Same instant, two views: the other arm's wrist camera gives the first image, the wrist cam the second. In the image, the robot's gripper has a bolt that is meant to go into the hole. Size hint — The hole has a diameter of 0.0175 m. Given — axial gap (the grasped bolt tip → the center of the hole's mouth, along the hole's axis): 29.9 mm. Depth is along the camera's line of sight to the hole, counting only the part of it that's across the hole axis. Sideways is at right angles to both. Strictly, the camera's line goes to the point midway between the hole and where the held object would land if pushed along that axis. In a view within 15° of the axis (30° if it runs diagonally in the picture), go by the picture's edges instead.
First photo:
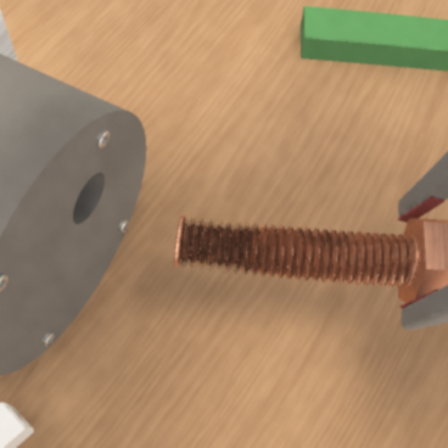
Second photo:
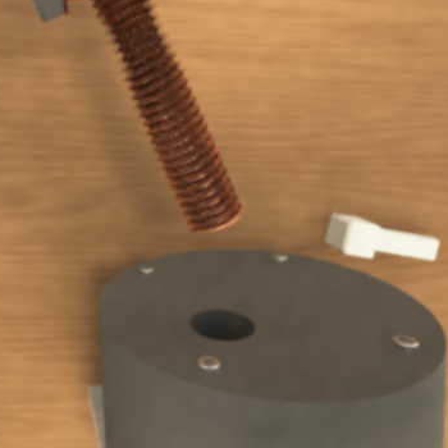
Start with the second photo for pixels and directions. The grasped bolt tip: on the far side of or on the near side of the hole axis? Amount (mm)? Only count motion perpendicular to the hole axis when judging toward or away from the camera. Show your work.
The second photo: tip at (215, 220), hole at (221, 324)
The first photo: tip at (177, 240), hole at (89, 198)
Let g be the gap along the axis, d the offset away from the second photo's camera, and s the offset to the right in the second photo
s ≈ -0.8 mm
In the second photo it looks 26.6 mm out along the axis: 0.89 g + 0.46 d = 26.6
In the first photo it looks -0.5 mm across the axis (down is positive): 0.66 d + 0.75 s = -0.5
Solving: g = 29.8 mm, d = 0.2 mm
=> Far side, 0.2 mm

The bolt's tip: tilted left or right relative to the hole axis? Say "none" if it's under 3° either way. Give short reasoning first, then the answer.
Tip at (215, 220)
50 mm back along its center line: (142, 50)
If it were straight, that would be at (210, 32)
The difference has a component of 66.9 px left
At about 3.96 px/mm, that's 66.9 / 3.96 = 16.9 mm
Its tail end leans asin(16.9 / 50) = 20° that way, so its tip points right
=> Right

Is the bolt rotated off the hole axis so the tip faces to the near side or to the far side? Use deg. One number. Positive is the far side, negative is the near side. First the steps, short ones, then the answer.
If it were straight, the bolt would be seen about 74° from end-on
It's seen about 68° from end-on
Its tail end leans 74 - 68 = 6° to the near side, so its tip points to the far side
=> 6
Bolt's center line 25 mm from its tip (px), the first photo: (263, 250)
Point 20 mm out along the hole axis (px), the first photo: (146, 227)
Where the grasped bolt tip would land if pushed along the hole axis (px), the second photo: (218, 323)
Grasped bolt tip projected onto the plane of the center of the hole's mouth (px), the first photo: (90, 197)
